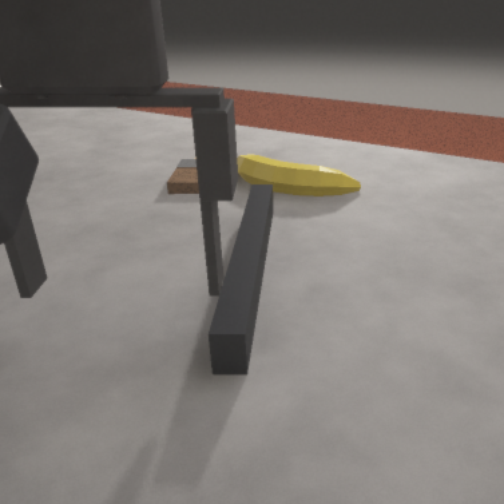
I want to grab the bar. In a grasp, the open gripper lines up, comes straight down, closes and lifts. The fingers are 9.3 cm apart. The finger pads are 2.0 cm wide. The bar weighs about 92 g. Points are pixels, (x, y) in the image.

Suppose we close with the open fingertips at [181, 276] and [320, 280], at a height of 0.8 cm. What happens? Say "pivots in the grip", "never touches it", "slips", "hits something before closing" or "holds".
holds
